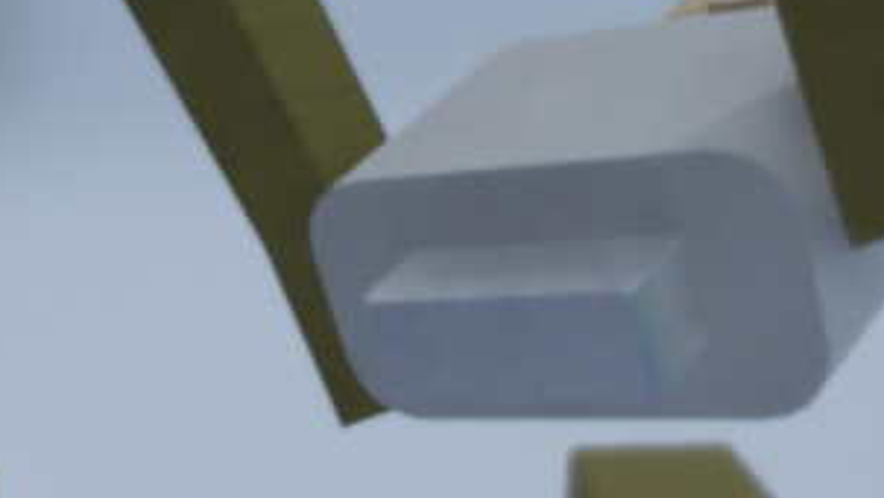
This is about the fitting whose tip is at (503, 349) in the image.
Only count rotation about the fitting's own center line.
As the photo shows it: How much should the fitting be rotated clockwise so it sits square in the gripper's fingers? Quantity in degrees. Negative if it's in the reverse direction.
-16
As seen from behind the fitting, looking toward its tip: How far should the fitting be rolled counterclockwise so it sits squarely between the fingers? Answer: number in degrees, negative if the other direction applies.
-16
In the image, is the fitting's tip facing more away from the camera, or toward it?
Toward
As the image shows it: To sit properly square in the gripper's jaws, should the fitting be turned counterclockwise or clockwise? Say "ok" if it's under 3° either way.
Counterclockwise
